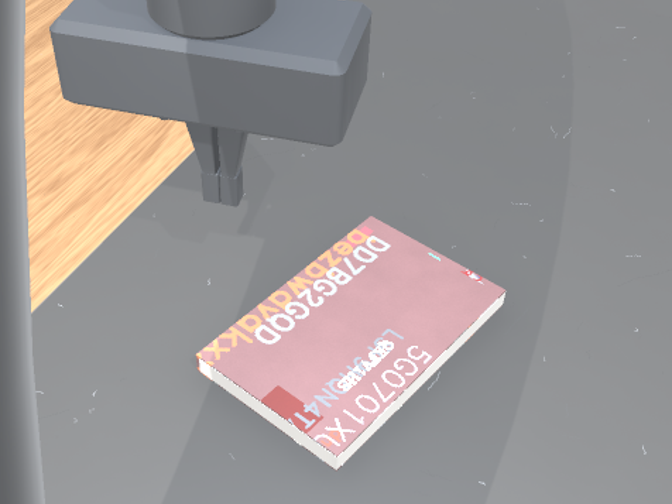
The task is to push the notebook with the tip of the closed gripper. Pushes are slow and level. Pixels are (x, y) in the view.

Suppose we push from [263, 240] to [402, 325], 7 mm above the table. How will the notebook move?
It slides, and turns clockwise by about 35° (seen from above).
